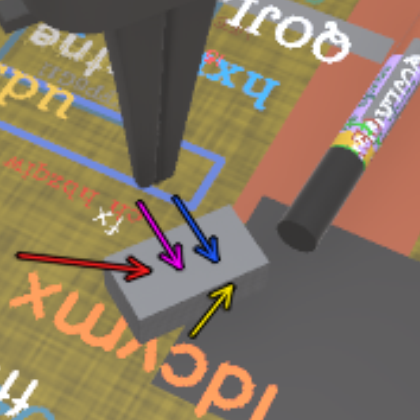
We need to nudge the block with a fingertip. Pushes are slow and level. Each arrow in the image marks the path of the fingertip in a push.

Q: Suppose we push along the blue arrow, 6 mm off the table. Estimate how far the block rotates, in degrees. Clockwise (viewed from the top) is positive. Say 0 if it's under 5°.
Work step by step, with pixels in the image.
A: The push goes from (175, 197) to (215, 259).
In the image, it goes mostly down.
The center of mass is at (185, 273). Projected to the push's height, it's at (185, 278).
The push's line passes right of the center of mass.
Pushing down, right of the center of mass, turns it clockwise.
Answer: 23
